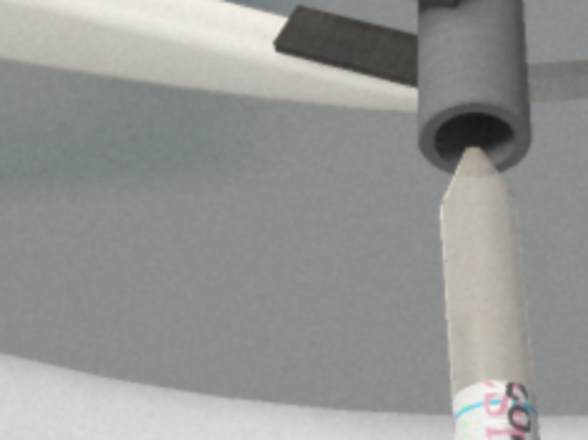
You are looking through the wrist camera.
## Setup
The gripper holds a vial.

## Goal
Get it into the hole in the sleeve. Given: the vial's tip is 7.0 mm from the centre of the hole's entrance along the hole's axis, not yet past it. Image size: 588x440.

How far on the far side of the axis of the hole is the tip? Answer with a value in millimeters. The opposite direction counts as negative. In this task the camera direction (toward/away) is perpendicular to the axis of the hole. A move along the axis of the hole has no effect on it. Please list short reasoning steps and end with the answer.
Tip at [474, 152], hole at [474, 141]
Gap along the axis ≈ 7.0 mm
Pushed straight in, it lands at [473, 116]
Its miss has a component of 24.7 px to the near side
Scale that way ≈ 4.71 px/mm
Offset = 24.7 / 4.71 = 5.2 mm
Answer: -5.2
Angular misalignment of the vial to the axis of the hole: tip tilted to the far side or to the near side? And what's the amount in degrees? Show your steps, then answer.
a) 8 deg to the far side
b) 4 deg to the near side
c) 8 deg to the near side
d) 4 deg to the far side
Tip at [474, 152]
30 mm back along its center line: [488, 334]
If it were straight, that would be at [479, 324]
The difference has a component of 10.2 px to the far side
At about 4.4 px/mm, that's 10.2 / 4.4 = 2.3 mm
Its back end leans asin(2.3 / 30) = 4° that way, so its tip points to the near side
Answer: b
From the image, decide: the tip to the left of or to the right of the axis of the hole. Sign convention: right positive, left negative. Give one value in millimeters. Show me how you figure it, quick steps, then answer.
Tip at [474, 152], hole at [474, 141]
Gap along the axis ≈ 7.0 mm
Pushed straight in, it lands at [473, 116]
Its miss has a component of 0.9 px left
Scale that way ≈ 6.83 px/mm
Offset = 0.9 / 6.83 = 0.1 mm
Answer: -0.1
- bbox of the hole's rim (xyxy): [433, 112, 515, 168]
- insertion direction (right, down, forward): [-0.04, -0.81, 0.58]
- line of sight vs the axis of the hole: 47 deg
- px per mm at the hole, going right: 6.8
